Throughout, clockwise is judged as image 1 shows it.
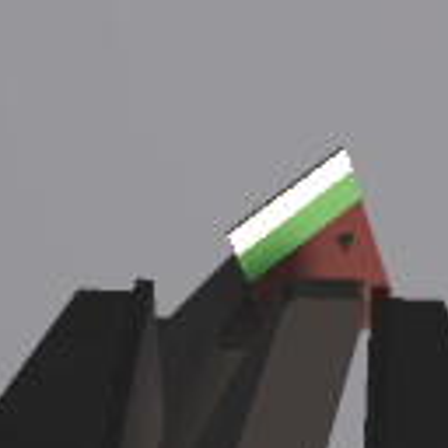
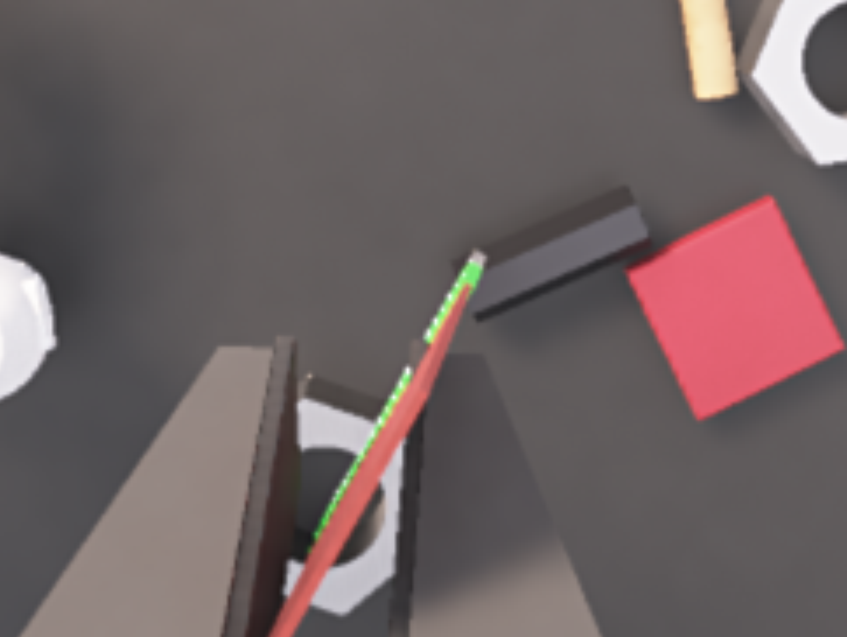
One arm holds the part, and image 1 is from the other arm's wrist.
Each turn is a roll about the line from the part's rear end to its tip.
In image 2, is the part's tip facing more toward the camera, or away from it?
Away

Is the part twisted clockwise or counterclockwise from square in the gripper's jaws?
Counterclockwise

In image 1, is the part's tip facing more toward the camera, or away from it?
Toward
